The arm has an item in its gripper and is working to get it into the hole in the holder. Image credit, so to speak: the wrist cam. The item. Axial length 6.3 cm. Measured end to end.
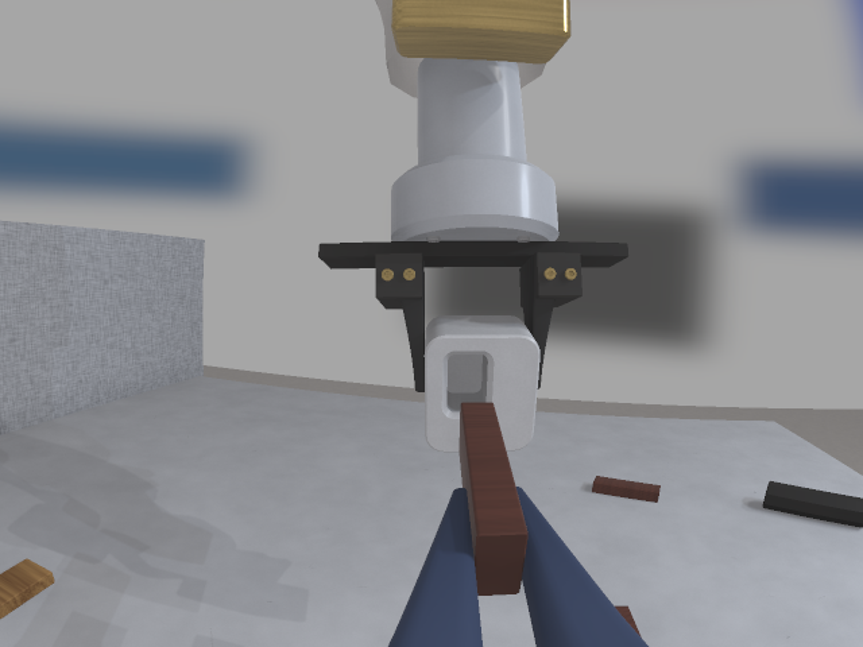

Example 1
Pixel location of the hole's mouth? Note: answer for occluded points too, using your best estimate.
[467, 385]

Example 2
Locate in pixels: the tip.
[476, 428]

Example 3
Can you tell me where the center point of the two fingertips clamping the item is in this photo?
[486, 497]

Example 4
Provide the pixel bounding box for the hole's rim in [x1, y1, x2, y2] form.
[447, 356, 488, 414]

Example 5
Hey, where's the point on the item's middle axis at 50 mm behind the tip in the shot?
[493, 528]

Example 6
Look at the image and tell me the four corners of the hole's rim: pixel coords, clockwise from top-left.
[447, 356], [488, 356], [486, 414], [447, 414]

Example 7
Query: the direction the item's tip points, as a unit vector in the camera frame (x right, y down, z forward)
[0.00, -0.27, 0.96]

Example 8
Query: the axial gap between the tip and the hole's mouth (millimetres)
24.7 mm

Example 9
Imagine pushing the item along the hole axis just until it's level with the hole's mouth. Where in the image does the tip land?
[470, 396]

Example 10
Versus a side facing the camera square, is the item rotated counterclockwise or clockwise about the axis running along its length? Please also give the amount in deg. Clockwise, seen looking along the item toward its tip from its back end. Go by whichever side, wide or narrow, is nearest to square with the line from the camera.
Clockwise, 11°

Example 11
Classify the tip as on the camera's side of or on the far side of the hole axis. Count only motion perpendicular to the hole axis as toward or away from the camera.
Far side

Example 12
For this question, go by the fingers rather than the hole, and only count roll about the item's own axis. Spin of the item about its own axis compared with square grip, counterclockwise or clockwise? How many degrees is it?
0°
